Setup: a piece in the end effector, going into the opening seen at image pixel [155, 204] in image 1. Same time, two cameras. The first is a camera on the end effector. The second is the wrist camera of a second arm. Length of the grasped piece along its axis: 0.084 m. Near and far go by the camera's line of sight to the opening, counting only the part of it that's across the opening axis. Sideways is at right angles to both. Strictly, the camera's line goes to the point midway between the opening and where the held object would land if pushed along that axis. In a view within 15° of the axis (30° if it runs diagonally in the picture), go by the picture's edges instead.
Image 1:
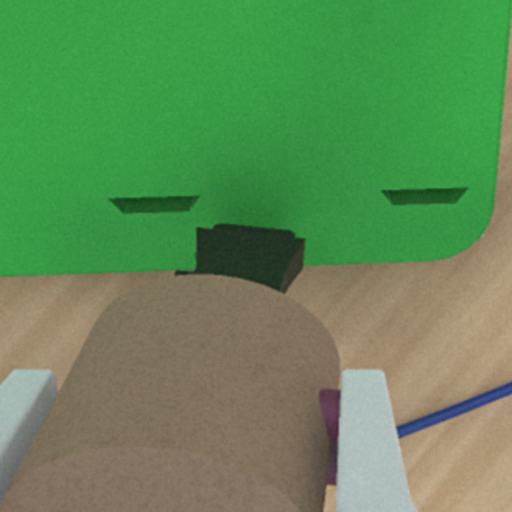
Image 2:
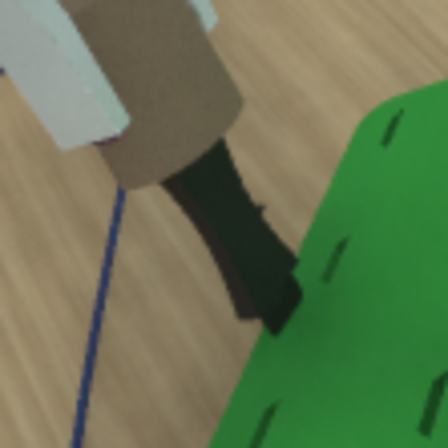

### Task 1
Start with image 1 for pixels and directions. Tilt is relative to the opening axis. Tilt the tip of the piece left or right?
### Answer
Left

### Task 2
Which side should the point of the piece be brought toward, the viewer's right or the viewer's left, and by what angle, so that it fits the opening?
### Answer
The viewer's left, 6°

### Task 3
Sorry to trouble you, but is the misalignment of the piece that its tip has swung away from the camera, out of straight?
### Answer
Yes

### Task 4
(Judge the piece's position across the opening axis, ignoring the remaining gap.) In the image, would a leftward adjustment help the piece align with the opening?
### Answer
Yes

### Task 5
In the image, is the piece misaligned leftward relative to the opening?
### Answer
No

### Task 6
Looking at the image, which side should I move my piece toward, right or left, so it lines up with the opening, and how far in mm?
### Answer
Left, 18.8 mm

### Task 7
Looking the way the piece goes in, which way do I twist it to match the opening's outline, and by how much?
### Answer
Counterclockwise, 6°

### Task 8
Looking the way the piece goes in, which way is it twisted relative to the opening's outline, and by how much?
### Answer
Clockwise, 6°

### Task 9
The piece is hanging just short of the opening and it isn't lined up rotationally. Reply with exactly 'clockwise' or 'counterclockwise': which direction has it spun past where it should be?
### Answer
clockwise

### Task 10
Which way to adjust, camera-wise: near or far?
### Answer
Near.

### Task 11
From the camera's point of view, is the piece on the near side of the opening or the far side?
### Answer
The far side.
